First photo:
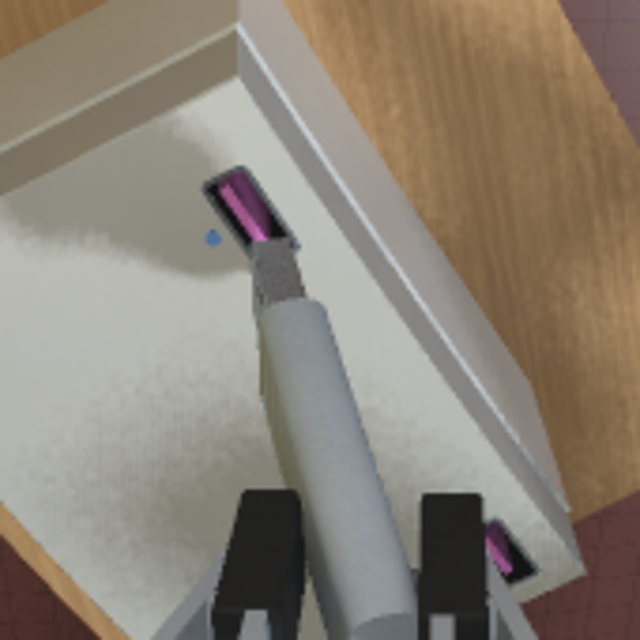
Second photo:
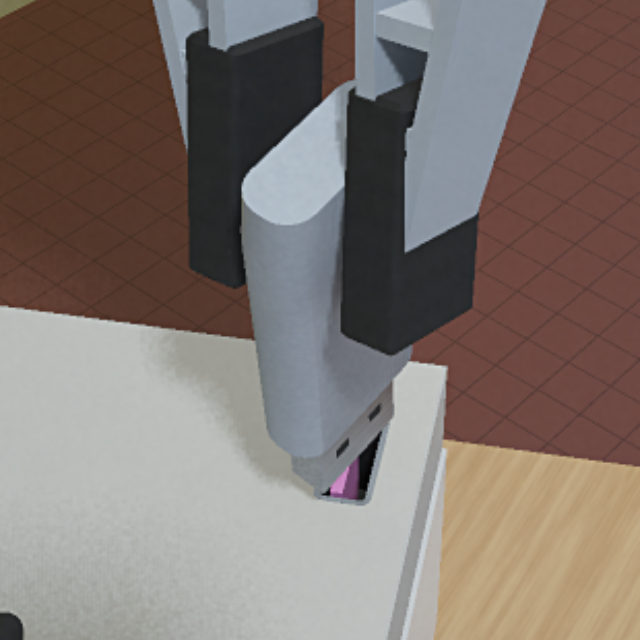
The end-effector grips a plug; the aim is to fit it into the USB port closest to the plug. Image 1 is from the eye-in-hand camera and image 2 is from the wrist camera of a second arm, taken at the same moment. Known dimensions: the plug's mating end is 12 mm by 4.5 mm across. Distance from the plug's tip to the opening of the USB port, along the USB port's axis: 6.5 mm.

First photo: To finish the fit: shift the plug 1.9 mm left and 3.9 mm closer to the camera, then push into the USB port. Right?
No. Tilt the plug's back end 9° left and 14° closer to the camera, pivoting on its leading end. Turn it 29° counterclockwise, as seen from its back end. Then make that move, and guide it straight in.

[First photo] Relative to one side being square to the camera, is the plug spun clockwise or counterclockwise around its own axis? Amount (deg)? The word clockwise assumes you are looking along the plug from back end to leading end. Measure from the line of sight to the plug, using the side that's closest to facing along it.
10° clockwise
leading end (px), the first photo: (270, 274)
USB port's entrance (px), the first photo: (251, 218)
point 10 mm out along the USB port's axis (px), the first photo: (252, 262)
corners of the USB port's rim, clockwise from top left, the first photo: (205, 187), (242, 169), (296, 247), (260, 265)
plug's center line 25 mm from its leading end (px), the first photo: (317, 440)
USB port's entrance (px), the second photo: (352, 457)
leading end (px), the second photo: (343, 443)
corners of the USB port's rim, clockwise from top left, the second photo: (341, 414), (384, 420), (364, 501), (319, 495)
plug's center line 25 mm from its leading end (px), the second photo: (336, 321)
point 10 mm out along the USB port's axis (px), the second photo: (353, 392)
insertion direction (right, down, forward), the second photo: [-0.04, 0.76, 0.65]
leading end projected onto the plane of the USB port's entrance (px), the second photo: (343, 485)
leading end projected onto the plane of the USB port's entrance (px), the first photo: (268, 245)

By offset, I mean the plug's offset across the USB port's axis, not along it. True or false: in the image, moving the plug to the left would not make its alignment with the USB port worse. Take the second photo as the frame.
False

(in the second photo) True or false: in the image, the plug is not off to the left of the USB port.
False
